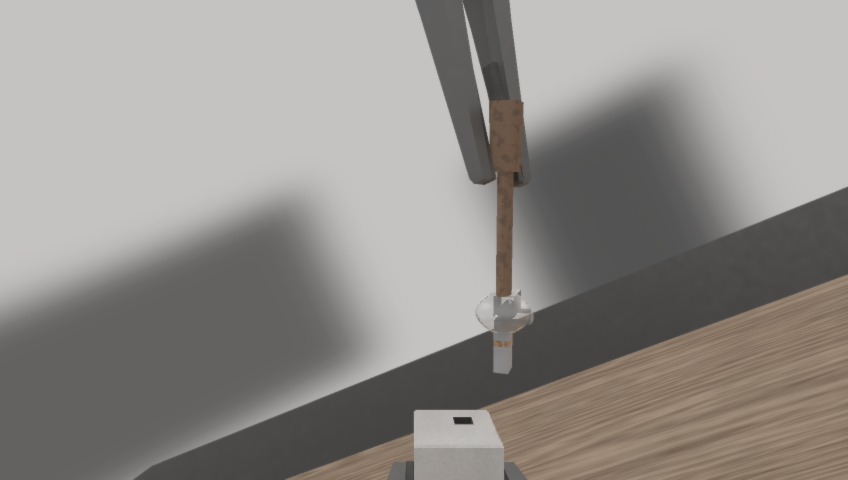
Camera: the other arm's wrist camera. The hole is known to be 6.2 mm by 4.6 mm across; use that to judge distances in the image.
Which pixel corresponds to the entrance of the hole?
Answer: [463, 420]
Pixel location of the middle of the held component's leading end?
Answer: [502, 370]
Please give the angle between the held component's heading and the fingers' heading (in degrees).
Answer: 20.7
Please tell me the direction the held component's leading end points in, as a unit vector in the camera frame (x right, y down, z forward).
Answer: [0.00, 0.99, 0.11]
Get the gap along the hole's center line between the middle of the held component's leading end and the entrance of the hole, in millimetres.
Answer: 10.4
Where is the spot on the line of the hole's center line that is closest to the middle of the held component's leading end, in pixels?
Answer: [463, 377]
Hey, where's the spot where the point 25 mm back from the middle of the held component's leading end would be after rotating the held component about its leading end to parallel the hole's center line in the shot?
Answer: [502, 273]
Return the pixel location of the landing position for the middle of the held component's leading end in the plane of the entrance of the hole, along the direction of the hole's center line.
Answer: [502, 410]
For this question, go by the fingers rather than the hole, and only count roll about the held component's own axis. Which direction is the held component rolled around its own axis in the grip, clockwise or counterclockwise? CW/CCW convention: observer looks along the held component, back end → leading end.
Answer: Counterclockwise
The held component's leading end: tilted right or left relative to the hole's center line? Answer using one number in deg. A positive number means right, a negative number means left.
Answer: -0.6
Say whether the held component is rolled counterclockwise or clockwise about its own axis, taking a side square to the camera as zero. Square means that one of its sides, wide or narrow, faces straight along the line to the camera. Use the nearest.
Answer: Clockwise
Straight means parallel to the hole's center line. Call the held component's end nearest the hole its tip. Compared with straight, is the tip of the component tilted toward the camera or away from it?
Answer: The tip is tilted 6.8° away from the camera.
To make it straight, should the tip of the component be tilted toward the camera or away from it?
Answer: The tip should be tilted 6.8° toward the camera.
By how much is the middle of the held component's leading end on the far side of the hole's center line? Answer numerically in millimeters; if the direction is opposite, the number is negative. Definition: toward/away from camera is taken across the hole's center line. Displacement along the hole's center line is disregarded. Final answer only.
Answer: +10.1
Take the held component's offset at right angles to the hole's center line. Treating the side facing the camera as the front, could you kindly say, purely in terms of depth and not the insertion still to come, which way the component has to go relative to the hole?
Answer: Toward the front
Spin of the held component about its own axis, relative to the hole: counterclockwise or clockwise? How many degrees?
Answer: 18.5 degrees clockwise
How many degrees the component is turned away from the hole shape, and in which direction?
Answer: 18.5° clockwise
